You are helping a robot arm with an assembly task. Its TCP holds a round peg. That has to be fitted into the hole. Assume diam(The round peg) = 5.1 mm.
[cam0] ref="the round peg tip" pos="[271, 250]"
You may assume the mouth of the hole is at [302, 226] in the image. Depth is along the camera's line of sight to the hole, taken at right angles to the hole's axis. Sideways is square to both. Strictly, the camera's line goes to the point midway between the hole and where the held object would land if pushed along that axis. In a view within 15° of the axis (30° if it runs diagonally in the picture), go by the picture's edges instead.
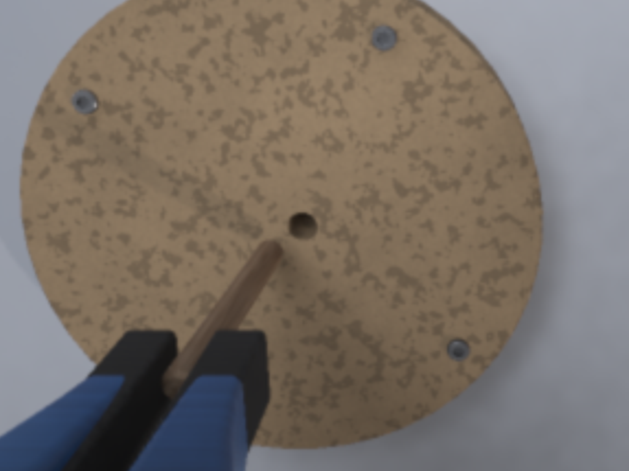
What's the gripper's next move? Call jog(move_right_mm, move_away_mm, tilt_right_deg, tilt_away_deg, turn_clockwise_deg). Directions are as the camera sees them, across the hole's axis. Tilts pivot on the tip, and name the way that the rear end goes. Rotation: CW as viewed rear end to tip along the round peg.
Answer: jog(2.9, -5.9, 2, -2, 0)
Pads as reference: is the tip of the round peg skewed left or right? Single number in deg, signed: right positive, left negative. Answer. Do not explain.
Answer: 3
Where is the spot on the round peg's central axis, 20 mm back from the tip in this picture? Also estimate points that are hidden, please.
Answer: [235, 303]
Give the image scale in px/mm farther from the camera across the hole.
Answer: 4.8
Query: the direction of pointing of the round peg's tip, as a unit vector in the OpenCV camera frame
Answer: [0.06, -0.29, 0.95]
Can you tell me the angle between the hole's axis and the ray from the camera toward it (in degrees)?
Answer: 25
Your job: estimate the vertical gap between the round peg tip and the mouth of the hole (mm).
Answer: 3.0
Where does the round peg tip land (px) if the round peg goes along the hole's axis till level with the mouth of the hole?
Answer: [275, 244]
